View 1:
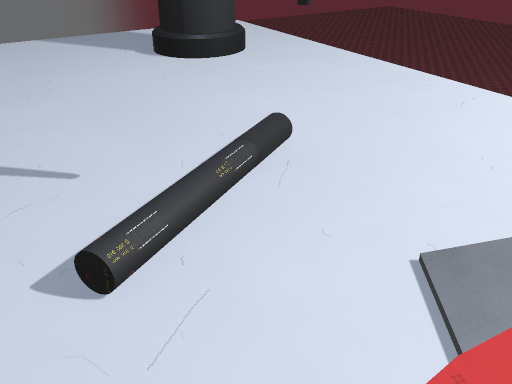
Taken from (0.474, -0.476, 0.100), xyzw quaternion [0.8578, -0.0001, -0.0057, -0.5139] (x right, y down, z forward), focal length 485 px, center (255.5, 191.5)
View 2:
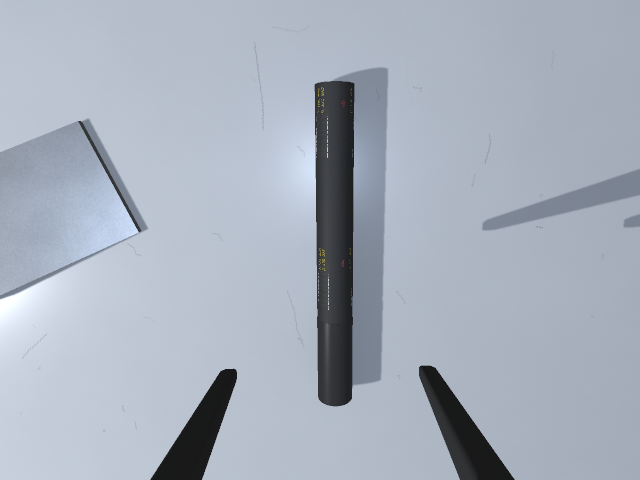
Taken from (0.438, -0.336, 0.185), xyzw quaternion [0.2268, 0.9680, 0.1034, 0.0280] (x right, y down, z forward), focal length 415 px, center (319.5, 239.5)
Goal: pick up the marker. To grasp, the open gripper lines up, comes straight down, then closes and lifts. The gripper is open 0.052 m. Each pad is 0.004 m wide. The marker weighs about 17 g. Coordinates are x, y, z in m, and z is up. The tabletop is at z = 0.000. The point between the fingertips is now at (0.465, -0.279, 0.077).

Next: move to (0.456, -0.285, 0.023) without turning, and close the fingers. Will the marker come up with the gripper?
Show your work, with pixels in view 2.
Open fingertips: (275, 283) and (402, 281)
Their height above the table: 0.023 m
Way in: clear.
Between the pads: nothing. They close 0.006 m short of it.
Answer: No.
